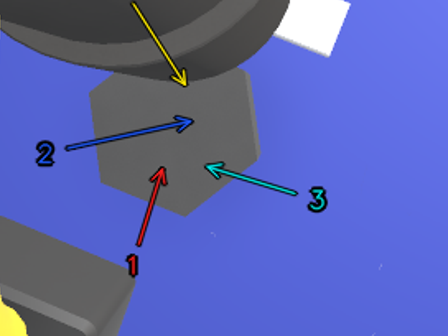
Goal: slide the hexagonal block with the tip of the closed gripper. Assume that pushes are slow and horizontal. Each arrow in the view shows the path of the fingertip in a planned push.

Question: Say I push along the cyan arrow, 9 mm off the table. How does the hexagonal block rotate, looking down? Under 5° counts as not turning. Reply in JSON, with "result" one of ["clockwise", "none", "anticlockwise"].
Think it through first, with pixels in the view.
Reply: The push goes from (295, 193) to (207, 166).
In the view, it goes mostly left.
The center of mass is at (180, 124).
The push's line passes below the center of mass.
Pushing left, below the center of mass, turns it clockwise.
Answer: {"result": "clockwise"}
